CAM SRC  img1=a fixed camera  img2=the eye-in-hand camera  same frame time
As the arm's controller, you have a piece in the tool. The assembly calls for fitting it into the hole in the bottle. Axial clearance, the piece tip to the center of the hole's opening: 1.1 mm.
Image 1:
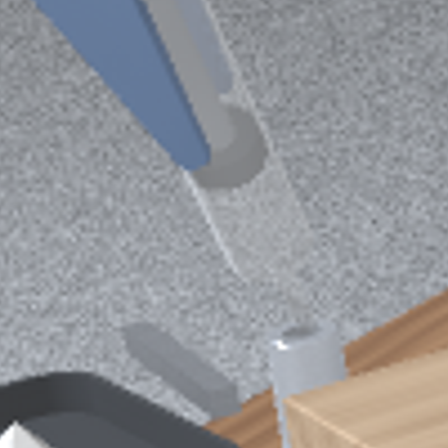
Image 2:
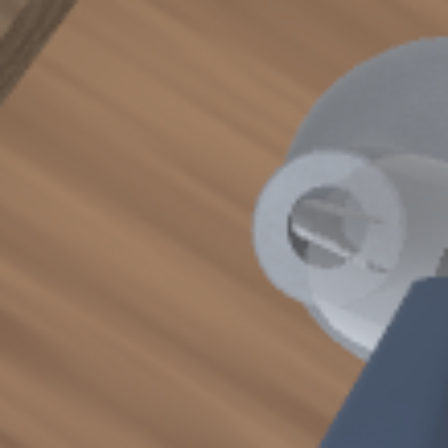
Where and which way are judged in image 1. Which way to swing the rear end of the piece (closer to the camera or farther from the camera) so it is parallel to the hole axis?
farther

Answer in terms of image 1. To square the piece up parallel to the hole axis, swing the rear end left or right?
right

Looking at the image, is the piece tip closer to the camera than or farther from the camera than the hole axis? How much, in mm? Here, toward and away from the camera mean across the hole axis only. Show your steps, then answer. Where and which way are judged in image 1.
Image 1: tip at (306, 323), hole at (302, 331)
Image 2: tip at (309, 218), hole at (327, 226)
Let g be the gap along the axis, d the offset away from image 1's camera, and s the offset to the right in image 1
s ≈ 1.0 mm
In image 1 it looks 1.4 mm out along the axis: 0.95 g + 0.32 d = 1.4
In image 2 it looks 1.5 mm out along the axis: 0.25 g + 0.97 d + 0.02 s = 1.5
Solving: g = 1.1 mm, d = 1.3 mm
=> farther, 1.3 mm
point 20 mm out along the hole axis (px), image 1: (286, 231)
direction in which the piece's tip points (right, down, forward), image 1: [0.19, 0.55, 0.81]
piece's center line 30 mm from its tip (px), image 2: (428, 262)
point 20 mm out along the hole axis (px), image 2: (266, 236)
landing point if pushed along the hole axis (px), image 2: (312, 218)
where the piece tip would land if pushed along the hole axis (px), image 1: (307, 328)
